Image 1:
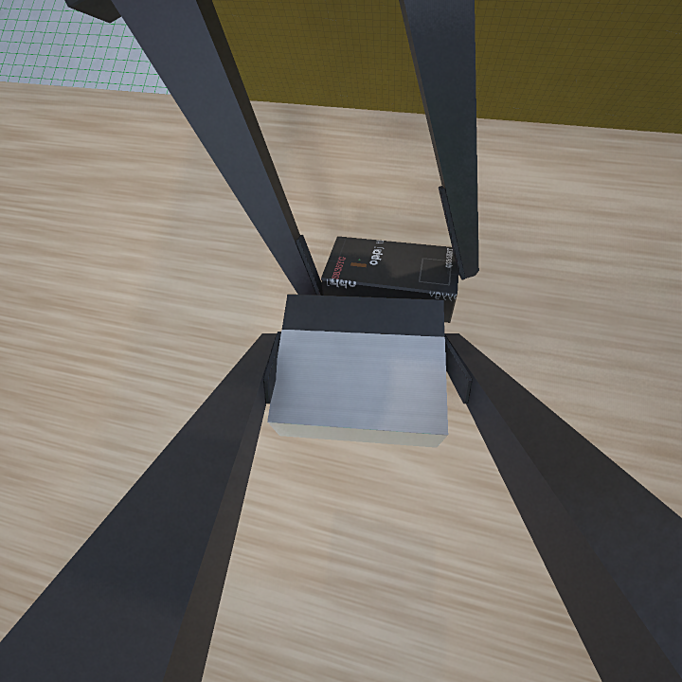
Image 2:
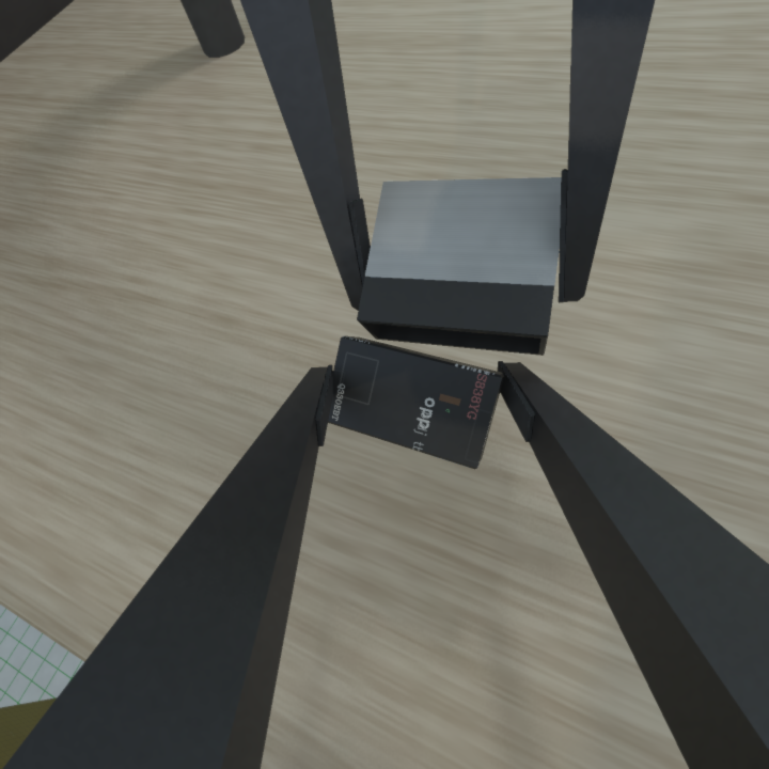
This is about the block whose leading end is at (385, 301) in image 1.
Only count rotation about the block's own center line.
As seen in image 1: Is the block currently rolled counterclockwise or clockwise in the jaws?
clockwise
